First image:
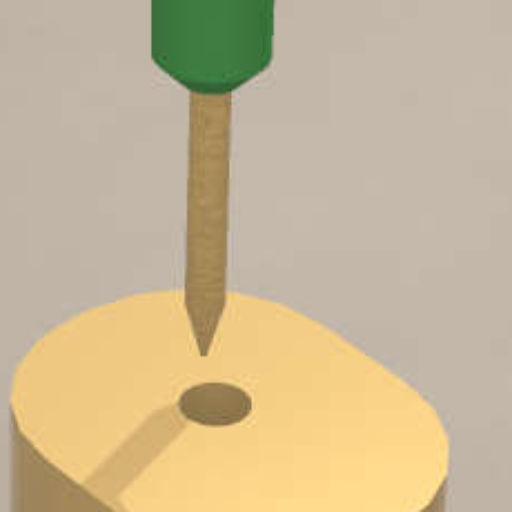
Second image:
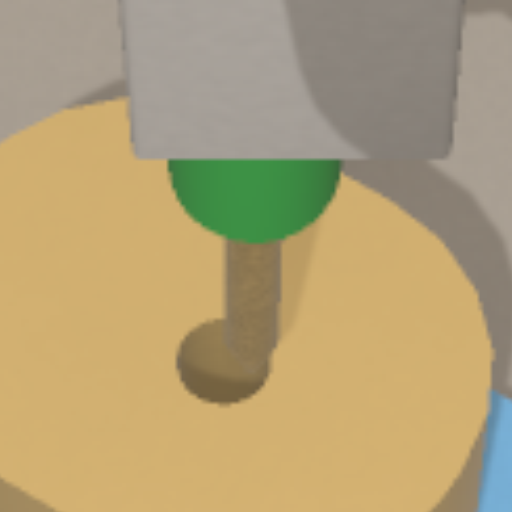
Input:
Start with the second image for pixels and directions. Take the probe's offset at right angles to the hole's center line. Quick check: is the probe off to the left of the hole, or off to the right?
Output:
It's off to the right.
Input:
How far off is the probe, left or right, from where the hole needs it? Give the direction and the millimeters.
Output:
1.4 mm right
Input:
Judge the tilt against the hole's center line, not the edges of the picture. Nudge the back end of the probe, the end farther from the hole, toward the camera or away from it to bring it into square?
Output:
Away from it
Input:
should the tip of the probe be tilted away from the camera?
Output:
no
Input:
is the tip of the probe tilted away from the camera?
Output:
yes
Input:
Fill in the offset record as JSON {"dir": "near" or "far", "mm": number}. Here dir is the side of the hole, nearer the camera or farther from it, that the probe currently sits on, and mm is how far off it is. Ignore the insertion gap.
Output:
{"dir": "near", "mm": 1.8}
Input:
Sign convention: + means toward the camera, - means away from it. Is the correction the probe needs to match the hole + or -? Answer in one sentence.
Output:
The correction is -.
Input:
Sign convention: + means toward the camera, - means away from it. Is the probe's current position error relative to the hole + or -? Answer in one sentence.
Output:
The error is +.
